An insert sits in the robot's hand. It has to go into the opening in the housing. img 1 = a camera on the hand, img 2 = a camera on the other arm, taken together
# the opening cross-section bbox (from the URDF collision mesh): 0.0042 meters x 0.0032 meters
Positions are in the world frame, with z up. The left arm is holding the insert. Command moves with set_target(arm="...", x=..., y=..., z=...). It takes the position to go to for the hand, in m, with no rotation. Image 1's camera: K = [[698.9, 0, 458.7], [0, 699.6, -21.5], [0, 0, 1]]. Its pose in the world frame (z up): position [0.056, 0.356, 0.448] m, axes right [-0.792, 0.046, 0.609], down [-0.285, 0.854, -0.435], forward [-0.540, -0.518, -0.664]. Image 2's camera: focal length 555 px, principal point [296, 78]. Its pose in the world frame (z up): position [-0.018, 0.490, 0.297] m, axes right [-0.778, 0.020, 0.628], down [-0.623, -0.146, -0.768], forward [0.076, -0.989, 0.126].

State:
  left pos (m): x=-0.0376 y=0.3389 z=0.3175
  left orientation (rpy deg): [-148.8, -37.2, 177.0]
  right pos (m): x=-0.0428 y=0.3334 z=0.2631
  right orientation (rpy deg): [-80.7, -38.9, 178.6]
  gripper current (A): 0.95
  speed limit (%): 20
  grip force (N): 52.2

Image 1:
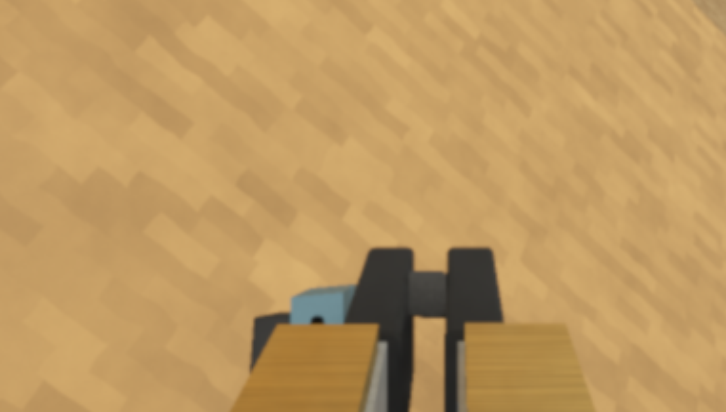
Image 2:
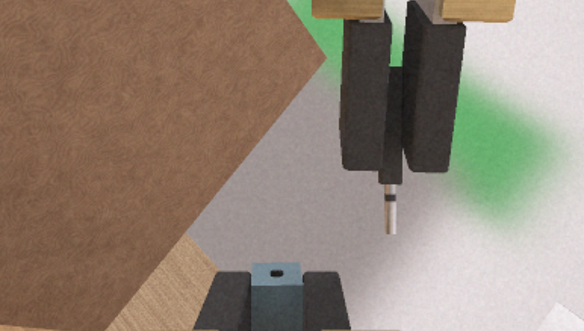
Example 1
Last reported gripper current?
0.95 A
